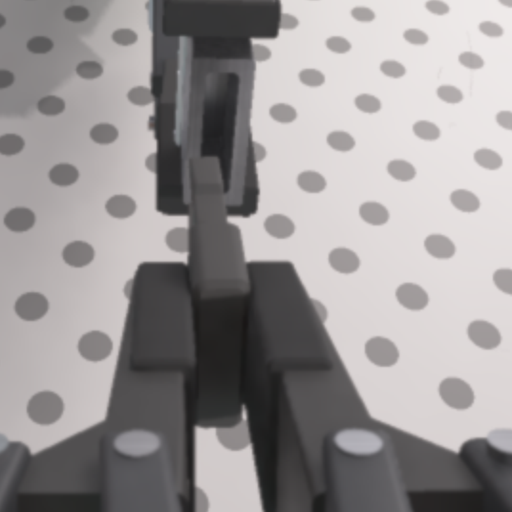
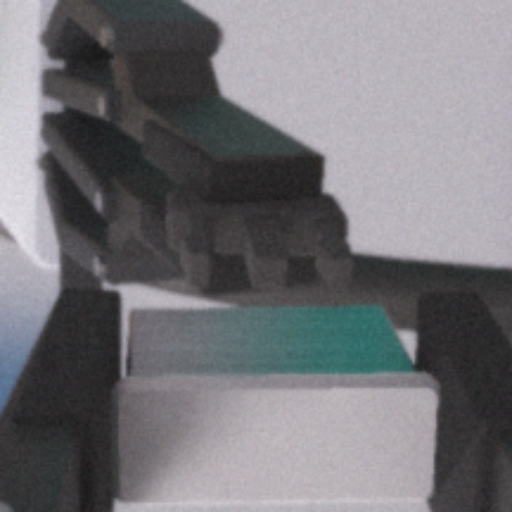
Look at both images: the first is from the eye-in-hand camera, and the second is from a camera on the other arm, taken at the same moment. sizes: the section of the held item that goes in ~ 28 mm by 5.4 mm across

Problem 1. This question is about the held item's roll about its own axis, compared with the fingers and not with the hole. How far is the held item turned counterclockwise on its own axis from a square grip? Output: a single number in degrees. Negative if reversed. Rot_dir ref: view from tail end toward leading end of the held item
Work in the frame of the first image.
0
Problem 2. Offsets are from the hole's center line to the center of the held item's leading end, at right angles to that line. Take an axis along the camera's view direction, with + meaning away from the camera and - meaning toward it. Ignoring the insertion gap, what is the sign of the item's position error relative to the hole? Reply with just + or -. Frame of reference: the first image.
+
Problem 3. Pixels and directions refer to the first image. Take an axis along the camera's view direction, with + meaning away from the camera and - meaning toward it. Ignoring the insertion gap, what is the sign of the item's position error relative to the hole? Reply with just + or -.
+
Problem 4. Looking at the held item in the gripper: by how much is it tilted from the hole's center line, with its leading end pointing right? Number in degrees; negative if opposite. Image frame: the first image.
-2
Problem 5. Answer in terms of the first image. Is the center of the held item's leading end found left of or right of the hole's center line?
left
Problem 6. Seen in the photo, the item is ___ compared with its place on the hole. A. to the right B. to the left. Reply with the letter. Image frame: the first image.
B
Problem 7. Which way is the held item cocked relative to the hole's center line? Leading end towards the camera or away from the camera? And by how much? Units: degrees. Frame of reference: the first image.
0°
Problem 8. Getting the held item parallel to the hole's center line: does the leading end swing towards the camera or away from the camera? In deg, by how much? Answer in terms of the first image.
0°
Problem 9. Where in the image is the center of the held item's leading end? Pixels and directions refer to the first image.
(202, 212)
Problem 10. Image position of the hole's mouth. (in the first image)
(218, 135)
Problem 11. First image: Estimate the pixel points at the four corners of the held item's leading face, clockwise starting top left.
(188, 157), (218, 156), (215, 263), (187, 264)
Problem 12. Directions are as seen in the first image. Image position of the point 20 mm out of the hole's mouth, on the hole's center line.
(223, 192)
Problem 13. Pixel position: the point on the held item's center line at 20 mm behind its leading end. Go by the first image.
(210, 283)
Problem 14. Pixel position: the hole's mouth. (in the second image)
(257, 351)
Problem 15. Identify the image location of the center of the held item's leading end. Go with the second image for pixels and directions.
(271, 273)
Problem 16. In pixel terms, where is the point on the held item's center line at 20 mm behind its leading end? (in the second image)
(260, 237)
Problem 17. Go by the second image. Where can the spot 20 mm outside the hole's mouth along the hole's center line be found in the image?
(245, 298)
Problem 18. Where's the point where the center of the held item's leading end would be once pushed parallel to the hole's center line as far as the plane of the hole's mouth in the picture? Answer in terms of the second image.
(287, 324)
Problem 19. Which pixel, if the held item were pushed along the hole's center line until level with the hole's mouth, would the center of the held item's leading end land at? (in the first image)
(198, 152)
